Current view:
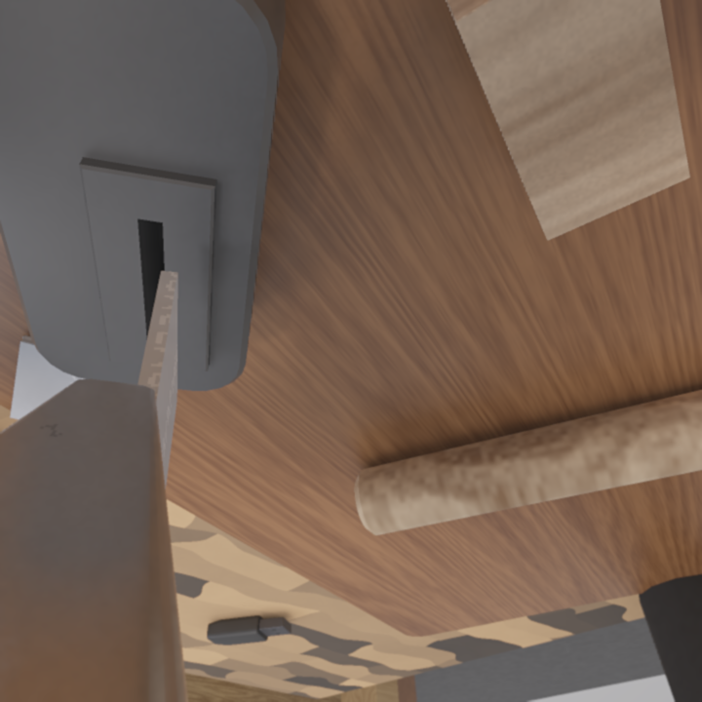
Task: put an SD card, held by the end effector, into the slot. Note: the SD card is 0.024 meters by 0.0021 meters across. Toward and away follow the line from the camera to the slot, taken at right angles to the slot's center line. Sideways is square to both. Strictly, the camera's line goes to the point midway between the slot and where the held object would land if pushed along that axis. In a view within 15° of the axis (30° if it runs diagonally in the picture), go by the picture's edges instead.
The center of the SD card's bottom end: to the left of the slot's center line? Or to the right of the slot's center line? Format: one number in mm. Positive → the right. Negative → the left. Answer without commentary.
4.3
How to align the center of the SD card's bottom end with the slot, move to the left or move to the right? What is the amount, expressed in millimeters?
4.3 mm left
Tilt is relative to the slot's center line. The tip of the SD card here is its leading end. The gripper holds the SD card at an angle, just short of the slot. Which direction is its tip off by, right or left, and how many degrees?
Left, 3.1 degrees
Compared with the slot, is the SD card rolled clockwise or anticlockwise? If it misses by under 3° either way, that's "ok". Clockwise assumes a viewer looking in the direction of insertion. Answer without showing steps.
ok
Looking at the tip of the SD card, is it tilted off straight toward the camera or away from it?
Away
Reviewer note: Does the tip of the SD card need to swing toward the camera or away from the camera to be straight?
The tip needs to swing 8.4° toward the camera.
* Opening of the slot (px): (154, 287)
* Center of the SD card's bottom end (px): (170, 340)
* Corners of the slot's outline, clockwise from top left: (137, 218), (162, 222), (167, 343), (146, 340)
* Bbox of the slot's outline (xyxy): [137, 218, 167, 343]
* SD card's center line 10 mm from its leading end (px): (162, 387)
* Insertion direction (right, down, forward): [-0.03, -0.74, 0.68]
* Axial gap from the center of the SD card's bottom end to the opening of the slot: 10.6 mm
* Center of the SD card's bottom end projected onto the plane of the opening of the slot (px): (182, 291)
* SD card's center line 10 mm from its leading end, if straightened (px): (156, 393)
